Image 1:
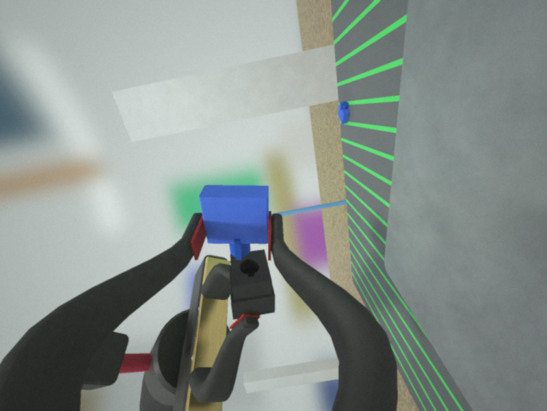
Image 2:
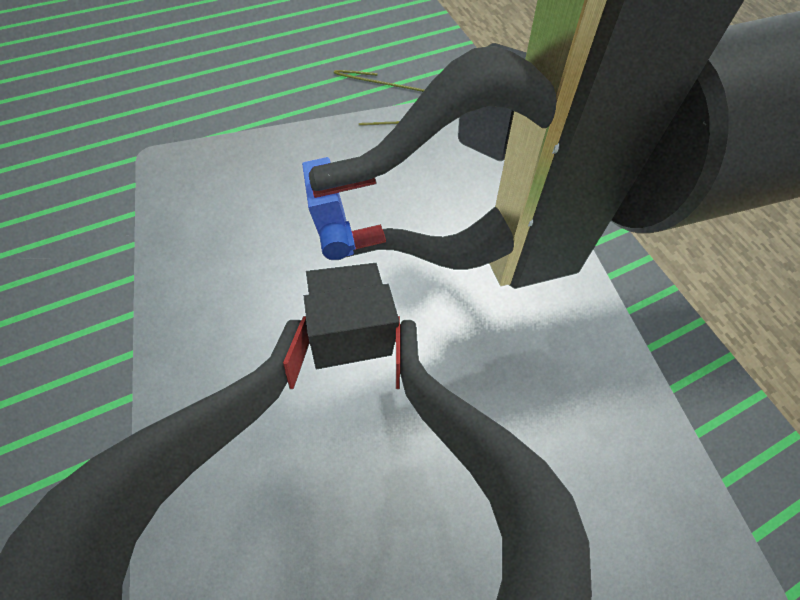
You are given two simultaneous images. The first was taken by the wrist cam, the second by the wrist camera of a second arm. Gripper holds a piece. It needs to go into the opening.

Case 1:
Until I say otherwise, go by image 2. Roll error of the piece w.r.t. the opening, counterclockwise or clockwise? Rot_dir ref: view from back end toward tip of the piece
clockwise

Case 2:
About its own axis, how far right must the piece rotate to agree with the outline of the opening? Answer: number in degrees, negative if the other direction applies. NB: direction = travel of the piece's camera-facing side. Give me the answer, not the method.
11

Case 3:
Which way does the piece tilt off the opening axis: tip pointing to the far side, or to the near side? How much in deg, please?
0 degrees

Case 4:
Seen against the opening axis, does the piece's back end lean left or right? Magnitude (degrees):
1 degree right

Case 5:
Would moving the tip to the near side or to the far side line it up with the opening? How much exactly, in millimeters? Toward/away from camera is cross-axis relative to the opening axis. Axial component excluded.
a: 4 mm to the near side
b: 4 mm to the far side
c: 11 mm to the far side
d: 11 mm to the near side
b

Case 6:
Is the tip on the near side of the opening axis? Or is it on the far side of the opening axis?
near side
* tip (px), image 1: (240, 250)
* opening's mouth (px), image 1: (249, 266)
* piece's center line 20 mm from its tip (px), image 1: (237, 217)
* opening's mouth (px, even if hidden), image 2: (342, 284)
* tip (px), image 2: (336, 251)
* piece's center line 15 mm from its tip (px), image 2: (330, 221)
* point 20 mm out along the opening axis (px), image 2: (334, 242)
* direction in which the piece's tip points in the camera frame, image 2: [0.24, 0.81, -0.53]
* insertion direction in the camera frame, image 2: [0.25, 0.81, -0.53]
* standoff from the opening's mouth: 12 mm
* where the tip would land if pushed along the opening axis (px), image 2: (341, 277)
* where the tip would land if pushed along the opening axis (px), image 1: (241, 267)
